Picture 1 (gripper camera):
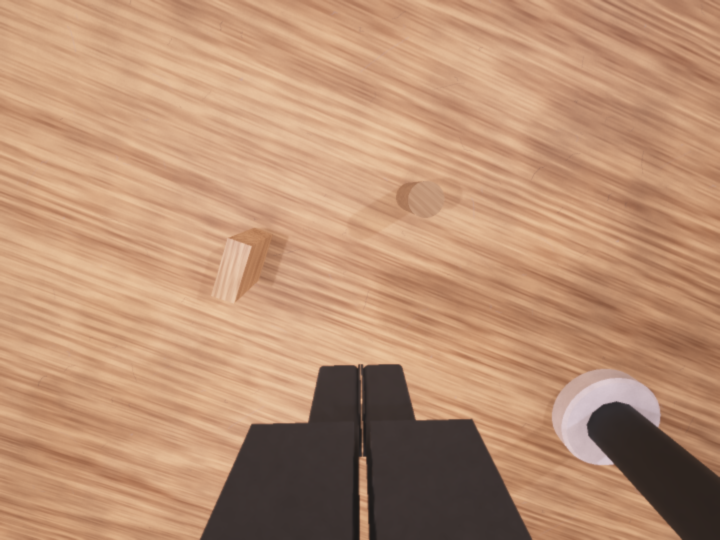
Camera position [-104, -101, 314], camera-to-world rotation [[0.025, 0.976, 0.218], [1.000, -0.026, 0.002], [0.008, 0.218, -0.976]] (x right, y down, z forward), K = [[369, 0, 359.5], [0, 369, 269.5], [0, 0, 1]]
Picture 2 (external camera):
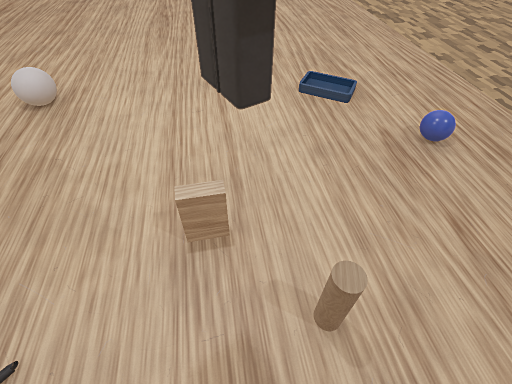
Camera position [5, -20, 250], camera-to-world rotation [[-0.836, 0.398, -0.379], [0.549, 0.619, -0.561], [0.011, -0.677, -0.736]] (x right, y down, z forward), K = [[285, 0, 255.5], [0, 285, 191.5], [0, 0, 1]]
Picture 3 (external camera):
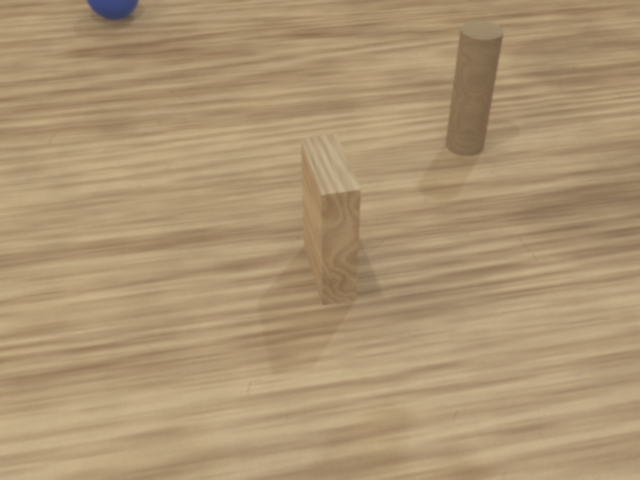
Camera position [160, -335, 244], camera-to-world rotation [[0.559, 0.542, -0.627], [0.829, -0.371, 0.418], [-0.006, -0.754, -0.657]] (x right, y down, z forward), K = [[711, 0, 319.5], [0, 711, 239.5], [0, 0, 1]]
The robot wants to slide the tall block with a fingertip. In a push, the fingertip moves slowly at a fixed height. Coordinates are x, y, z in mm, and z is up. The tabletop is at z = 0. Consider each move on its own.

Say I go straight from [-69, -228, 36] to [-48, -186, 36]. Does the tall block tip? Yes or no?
Yes

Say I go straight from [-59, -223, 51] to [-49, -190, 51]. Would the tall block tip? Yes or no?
Yes
